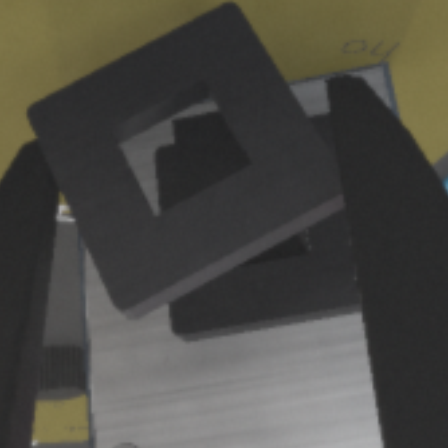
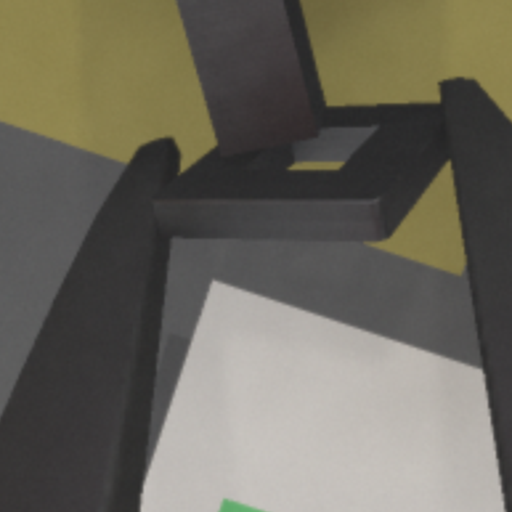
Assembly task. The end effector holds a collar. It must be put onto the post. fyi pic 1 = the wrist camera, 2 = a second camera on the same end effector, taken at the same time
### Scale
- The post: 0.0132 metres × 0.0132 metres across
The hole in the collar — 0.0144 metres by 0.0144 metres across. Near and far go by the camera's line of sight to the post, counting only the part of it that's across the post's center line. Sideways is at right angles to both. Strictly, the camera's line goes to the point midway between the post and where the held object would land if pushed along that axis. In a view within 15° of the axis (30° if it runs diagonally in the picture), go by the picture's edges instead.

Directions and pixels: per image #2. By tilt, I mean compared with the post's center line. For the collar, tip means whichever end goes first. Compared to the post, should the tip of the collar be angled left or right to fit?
Left.
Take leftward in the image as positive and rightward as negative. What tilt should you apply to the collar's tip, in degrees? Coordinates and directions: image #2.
2°
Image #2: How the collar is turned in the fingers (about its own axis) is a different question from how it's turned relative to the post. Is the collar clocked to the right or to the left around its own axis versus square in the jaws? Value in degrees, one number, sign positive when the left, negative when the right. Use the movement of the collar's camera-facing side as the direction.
20
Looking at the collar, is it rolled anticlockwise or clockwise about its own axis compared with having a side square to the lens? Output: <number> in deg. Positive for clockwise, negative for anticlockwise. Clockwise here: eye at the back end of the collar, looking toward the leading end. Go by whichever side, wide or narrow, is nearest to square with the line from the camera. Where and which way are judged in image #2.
-29
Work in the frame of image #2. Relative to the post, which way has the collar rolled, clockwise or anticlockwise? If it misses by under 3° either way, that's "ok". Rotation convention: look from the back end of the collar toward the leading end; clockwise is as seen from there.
anticlockwise
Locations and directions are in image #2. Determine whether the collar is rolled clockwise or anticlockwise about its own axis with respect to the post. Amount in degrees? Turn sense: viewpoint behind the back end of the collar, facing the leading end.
20° anticlockwise
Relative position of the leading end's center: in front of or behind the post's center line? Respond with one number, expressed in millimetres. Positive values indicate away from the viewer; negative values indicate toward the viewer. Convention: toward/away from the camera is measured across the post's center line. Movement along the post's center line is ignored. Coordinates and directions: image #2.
-2.4
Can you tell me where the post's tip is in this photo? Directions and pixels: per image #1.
(222, 152)
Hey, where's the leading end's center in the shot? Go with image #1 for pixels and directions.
(187, 161)
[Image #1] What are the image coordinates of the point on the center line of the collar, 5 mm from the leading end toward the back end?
(179, 146)
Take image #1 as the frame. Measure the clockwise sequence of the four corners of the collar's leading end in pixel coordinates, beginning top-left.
(35, 124), (239, 16), (355, 202), (128, 325)
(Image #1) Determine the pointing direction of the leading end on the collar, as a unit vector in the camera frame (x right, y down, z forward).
[0.17, 0.45, 0.88]
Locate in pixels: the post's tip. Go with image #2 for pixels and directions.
(275, 129)
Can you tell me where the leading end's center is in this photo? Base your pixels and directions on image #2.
(311, 147)
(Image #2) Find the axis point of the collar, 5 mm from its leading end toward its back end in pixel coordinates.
(318, 181)
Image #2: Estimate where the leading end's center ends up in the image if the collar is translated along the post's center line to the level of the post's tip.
(305, 127)
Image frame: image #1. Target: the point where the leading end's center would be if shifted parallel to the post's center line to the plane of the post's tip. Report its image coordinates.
(192, 169)
